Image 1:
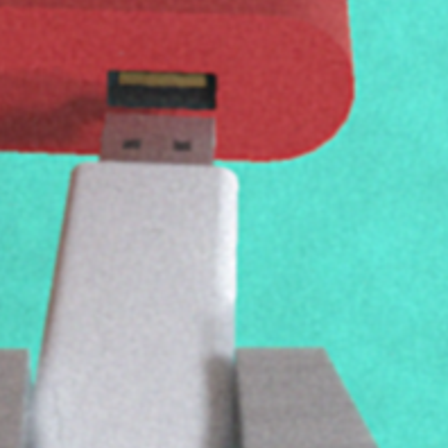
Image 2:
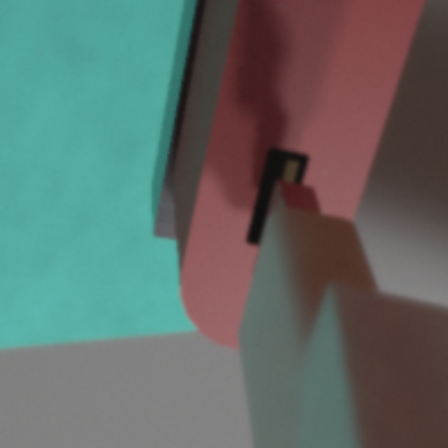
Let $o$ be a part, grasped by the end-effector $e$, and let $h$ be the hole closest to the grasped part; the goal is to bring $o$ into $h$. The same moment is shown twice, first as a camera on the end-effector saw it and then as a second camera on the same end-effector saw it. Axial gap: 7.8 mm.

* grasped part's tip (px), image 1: [159, 131]
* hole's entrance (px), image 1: [161, 90]
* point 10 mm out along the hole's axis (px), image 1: [156, 141]
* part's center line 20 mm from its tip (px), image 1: [148, 249]
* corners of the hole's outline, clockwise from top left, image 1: [105, 69], [218, 73], [216, 111], [106, 107]
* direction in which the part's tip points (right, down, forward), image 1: [0.08, -0.67, 0.74]
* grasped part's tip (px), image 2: [282, 231]
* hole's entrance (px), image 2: [276, 200]
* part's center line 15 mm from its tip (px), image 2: [298, 297]
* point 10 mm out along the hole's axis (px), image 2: [286, 239]
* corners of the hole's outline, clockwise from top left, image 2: [269, 146], [310, 154], [283, 251], [244, 243]
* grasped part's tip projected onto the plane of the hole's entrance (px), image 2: [275, 201]
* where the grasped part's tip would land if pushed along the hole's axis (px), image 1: [163, 91]

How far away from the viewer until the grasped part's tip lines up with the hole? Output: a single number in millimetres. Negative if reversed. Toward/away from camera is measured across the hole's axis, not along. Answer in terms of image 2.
0

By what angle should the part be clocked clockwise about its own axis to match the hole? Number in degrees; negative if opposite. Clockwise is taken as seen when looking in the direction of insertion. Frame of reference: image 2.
0
